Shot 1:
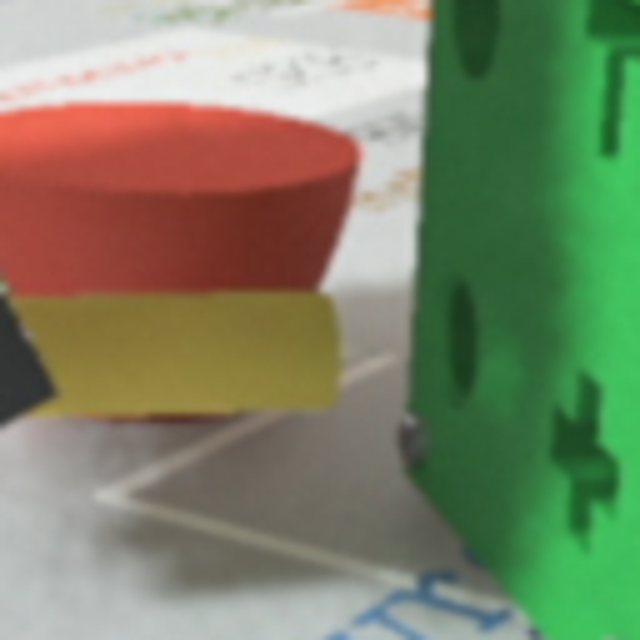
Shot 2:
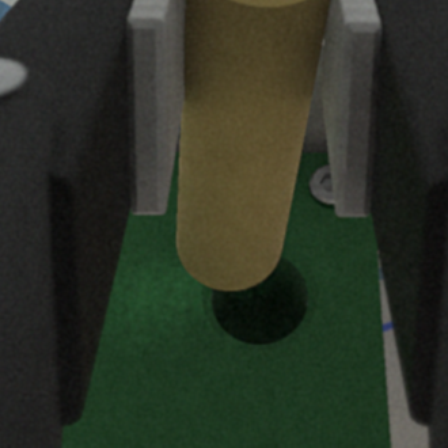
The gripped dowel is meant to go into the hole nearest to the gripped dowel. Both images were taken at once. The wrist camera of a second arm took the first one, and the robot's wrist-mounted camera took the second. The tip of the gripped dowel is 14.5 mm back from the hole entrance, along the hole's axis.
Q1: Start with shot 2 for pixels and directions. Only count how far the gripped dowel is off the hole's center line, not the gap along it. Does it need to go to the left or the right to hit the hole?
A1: right
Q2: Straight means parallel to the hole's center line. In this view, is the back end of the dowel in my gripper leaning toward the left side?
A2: No
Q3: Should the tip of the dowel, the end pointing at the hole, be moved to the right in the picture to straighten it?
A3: Yes
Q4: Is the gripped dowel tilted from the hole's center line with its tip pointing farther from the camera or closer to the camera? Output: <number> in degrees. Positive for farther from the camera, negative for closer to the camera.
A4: 0
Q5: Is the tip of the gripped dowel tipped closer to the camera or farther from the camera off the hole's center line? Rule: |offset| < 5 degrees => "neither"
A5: neither
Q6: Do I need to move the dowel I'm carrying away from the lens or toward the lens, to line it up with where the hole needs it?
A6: I need to move it away from the lens.
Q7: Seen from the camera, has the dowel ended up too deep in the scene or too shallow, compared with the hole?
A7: Too shallow
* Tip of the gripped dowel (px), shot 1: (327, 350)
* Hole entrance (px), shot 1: (455, 340)
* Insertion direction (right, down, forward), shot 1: [0.97, -0.03, 0.24]
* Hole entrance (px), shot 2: (259, 292)
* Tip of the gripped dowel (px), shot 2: (229, 240)
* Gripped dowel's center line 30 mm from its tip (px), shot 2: (248, 76)
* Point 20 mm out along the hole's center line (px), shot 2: (263, 209)
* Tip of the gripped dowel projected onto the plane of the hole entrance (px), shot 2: (230, 298)
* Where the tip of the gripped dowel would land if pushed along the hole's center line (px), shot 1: (467, 344)
